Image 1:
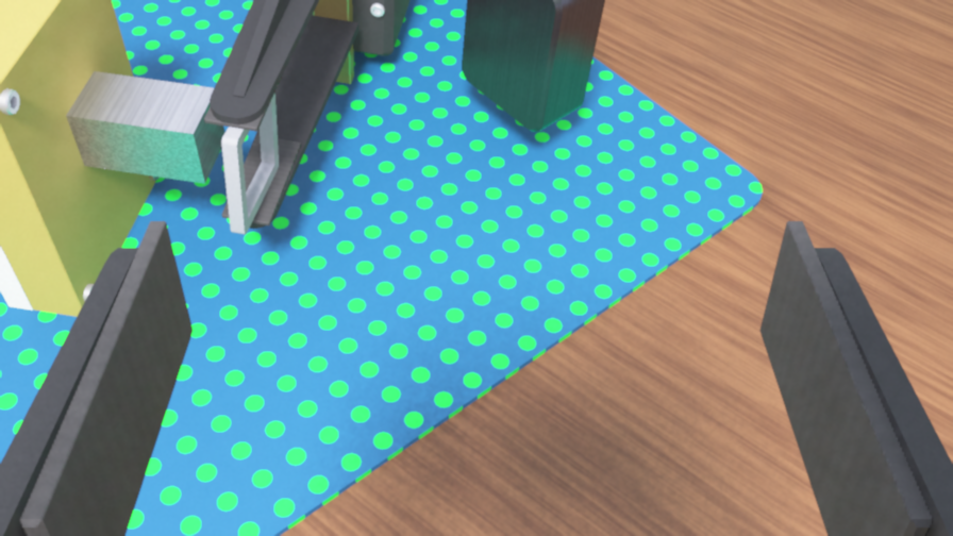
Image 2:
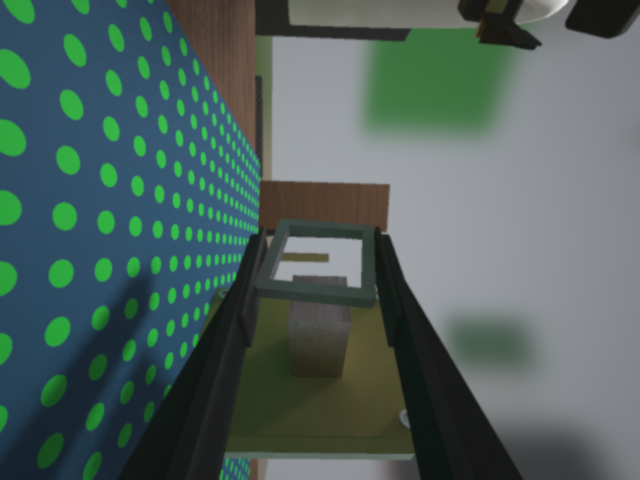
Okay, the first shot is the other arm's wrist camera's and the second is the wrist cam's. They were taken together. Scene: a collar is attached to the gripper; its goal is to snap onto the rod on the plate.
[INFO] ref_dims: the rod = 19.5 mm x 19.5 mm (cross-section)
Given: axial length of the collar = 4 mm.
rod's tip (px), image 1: [210, 136]
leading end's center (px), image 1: [245, 152]
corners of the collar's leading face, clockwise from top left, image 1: [259, 71], [265, 164], [230, 234], [220, 139]
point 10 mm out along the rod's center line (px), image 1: [244, 141]
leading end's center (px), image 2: [320, 262]
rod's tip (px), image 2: [319, 296]
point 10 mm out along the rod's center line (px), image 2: [320, 276]
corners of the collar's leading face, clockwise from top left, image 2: [281, 227], [372, 234], [374, 309], [254, 297]
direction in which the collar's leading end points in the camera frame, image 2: [0.00, 0.78, 0.63]
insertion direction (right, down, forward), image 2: [-0.03, 0.78, 0.63]
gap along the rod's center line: 11.8 mm
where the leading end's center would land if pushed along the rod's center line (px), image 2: [319, 286]
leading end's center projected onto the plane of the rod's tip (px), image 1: [205, 147]
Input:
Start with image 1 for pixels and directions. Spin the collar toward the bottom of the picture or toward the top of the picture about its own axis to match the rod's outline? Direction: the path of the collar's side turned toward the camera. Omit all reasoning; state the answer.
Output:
down
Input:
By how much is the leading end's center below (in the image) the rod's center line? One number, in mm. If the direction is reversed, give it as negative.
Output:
3.3
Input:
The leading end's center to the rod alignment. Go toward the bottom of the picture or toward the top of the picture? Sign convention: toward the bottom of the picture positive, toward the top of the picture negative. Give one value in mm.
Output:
-3.3
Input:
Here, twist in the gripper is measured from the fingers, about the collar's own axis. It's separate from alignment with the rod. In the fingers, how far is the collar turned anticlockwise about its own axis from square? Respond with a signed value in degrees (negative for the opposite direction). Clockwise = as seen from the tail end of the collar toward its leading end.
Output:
-7
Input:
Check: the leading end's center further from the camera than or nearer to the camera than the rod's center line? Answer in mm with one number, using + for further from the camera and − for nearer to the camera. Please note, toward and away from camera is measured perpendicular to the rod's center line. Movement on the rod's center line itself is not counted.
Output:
-3.1
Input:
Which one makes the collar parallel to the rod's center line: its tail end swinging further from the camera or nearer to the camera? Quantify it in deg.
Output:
1° nearer
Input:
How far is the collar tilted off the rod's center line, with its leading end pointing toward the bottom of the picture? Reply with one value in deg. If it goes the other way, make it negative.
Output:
-1
